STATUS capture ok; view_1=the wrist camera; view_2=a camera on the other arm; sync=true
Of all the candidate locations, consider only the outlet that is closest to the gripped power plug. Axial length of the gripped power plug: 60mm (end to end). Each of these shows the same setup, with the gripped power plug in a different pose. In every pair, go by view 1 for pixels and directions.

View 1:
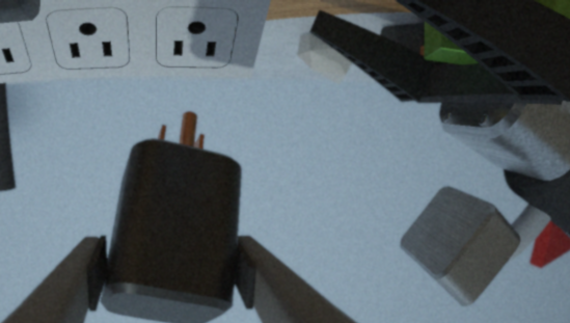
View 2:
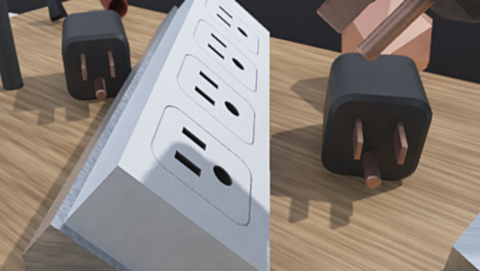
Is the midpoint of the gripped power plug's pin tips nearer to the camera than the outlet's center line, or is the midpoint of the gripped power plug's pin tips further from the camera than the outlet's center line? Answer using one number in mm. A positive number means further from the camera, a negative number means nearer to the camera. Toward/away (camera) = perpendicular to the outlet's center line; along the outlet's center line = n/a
-2.9
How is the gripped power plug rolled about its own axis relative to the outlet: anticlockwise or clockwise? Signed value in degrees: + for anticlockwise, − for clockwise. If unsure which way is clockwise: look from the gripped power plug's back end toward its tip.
-12
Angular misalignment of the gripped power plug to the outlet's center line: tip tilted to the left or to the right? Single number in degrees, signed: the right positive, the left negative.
8

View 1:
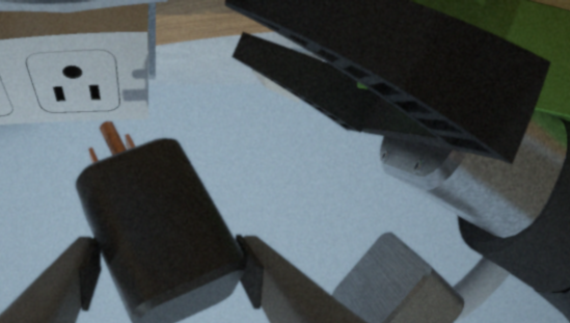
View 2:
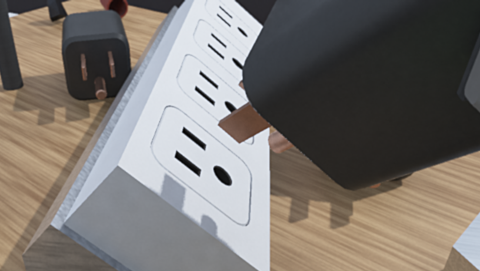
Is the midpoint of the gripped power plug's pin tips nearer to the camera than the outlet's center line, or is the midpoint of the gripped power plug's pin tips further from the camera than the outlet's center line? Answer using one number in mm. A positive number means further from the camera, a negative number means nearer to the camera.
0.2
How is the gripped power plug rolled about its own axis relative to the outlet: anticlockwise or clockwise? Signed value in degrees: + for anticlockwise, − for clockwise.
0
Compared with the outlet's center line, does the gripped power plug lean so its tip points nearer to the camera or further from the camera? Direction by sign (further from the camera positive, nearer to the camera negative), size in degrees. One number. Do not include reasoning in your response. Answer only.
6
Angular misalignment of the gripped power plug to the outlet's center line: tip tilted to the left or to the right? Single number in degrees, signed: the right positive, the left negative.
-23

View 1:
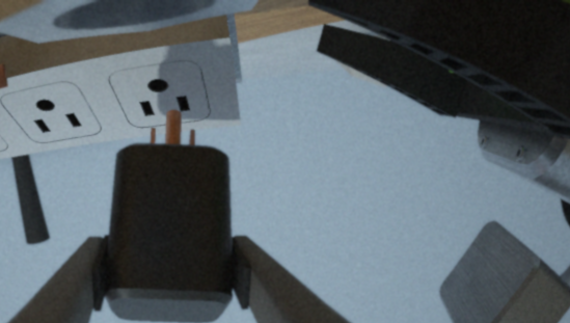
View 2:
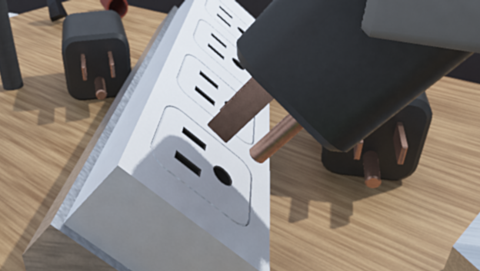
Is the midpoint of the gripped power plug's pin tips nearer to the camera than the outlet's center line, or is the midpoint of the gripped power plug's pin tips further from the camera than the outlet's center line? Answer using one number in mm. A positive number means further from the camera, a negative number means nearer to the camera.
-0.8
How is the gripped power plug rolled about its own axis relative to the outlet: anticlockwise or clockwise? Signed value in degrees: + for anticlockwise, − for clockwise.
-13
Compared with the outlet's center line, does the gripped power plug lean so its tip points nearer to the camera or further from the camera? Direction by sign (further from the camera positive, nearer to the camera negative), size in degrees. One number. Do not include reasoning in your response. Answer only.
0
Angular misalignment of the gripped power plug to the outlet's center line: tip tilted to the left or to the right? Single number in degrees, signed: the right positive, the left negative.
2

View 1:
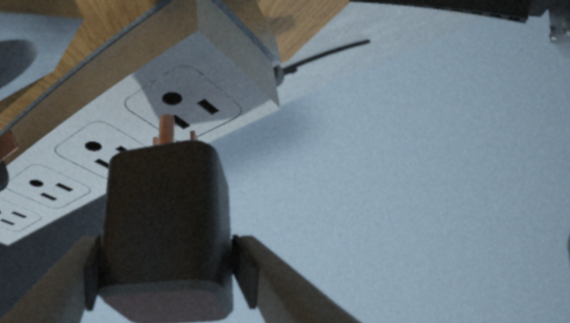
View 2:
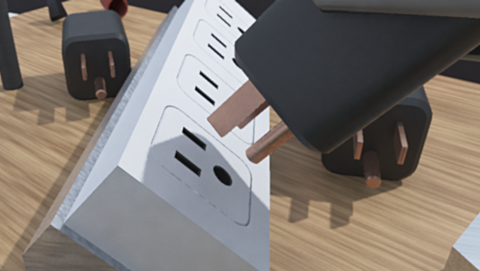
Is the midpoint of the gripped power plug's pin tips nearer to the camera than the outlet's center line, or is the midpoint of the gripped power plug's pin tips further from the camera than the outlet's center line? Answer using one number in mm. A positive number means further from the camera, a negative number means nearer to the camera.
0.5
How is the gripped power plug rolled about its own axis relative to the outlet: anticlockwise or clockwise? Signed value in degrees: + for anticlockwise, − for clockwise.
-26
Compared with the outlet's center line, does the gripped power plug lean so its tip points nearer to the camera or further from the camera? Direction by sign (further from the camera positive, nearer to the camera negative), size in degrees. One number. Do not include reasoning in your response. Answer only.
2
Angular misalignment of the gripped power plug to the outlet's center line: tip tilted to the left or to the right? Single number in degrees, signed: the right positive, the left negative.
0
